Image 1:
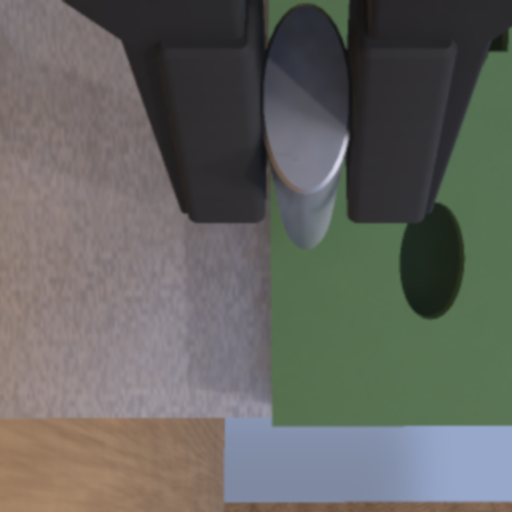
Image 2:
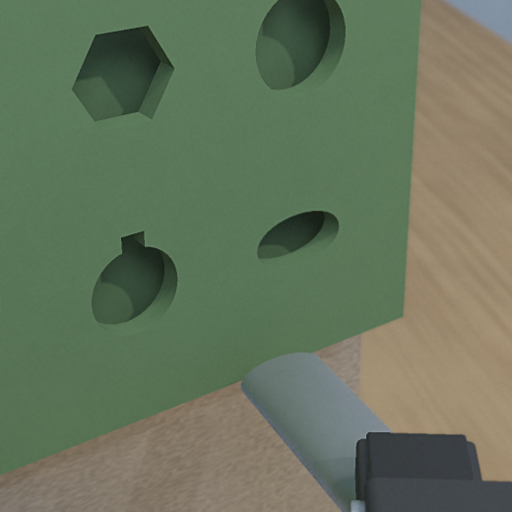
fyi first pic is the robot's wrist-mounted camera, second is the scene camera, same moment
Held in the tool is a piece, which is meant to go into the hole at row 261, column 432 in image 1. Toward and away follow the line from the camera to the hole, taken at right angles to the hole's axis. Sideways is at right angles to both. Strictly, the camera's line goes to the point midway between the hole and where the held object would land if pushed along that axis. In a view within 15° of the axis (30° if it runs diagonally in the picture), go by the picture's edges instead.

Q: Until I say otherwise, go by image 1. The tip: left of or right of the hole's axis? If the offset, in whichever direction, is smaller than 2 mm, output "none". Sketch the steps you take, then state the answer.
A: Tip at [306, 193], hole at [432, 261]
Gap along the axis ≈ 9.4 mm
Pushed straight in, it lands at [305, 194]
Its miss has a component of 127.1 px left
Scale that way ≈ 6.17 px/mm
Offset = 127.1 / 6.17 = 20.6 mm
So: Left
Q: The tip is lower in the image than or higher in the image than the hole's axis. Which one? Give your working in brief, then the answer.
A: Tip at [306, 193], hole at [432, 261]
Gap along the axis ≈ 9.4 mm
Pushed straight in, it lands at [305, 194]
Its miss has a component of 67.3 px up in the image
Scale that way ≈ 6.26 px/mm
Offset = 67.3 / 6.26 = 10.8 mm
So: Higher
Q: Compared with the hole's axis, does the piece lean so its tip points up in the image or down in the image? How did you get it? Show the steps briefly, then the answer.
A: Tip at [306, 193]
50 mm back along its center line: [306, 113]
If it were straight, that would be at [309, 189]
The difference has a component of 77.0 px up in the image
At about 10.85 px/mm, that's 77.0 / 10.85 = 7.1 mm
Its back end leans asin(7.1 / 50) = 8° that way, so its tip points down in the image
So: Down
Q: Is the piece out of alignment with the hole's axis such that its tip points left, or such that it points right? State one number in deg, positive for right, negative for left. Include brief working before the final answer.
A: Tip at [306, 193]
50 mm back along its center line: [306, 113]
If it were straight, that would be at [309, 189]
The difference has a component of 3.1 px left
At about 10.51 px/mm, that's 3.1 / 10.51 = 0.3 mm
Its back end leans asin(0.3 / 50) = 0° that way
So: 0
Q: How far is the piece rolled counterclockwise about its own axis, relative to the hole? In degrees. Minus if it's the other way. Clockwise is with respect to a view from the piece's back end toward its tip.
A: 0
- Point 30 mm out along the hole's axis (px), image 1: [465, 276]
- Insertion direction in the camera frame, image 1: [-0.01, -0.20, 0.98]
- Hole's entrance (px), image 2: [299, 239]
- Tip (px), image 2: [280, 373]
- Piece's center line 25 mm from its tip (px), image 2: [350, 450]
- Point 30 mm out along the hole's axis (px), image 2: [405, 305]
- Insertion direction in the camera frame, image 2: [-0.59, -0.32, 0.74]
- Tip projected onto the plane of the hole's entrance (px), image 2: [252, 350]
